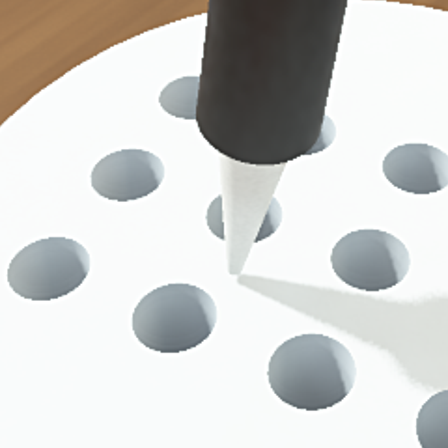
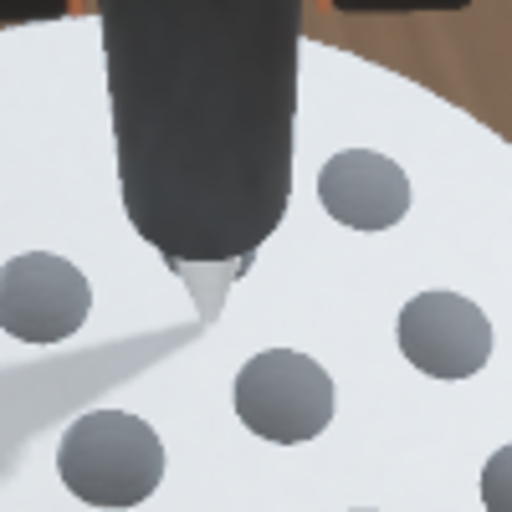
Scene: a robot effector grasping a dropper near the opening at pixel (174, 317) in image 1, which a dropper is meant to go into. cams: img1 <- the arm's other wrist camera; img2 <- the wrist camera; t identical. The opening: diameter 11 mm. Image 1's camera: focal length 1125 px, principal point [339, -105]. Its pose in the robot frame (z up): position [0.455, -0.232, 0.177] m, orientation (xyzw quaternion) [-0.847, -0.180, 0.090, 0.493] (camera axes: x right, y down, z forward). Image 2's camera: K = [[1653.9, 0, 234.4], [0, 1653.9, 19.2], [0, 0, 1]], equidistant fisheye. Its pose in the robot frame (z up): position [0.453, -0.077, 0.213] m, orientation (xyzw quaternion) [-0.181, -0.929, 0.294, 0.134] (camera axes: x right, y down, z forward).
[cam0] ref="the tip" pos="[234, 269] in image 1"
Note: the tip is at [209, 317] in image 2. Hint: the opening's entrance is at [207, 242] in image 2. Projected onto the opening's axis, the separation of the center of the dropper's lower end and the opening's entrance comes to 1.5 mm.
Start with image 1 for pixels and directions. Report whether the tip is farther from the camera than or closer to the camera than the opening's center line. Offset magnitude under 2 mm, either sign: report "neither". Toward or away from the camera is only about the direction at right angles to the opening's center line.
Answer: farther
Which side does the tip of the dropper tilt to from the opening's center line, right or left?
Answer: left
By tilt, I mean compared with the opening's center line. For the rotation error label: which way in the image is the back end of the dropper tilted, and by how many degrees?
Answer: Right, 6.7°
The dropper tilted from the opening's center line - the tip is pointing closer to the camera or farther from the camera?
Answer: farther
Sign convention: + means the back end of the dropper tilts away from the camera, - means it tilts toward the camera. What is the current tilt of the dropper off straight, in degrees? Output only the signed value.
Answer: -5.3
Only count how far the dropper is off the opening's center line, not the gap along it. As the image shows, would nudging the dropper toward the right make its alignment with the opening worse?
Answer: Yes
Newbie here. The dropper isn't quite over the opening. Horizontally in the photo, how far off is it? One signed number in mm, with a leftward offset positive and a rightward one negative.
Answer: -8.1 mm
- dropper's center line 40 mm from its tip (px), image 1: [270, 48]
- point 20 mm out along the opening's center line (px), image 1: [166, 204]
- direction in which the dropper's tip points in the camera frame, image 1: [-0.15, 0.82, 0.56]
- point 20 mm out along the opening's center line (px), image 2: [233, 144]
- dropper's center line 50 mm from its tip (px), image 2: [202, 57]
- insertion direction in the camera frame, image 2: [-0.14, 0.59, 0.79]
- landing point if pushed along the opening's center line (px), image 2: [207, 323]
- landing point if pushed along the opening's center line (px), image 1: [234, 277]
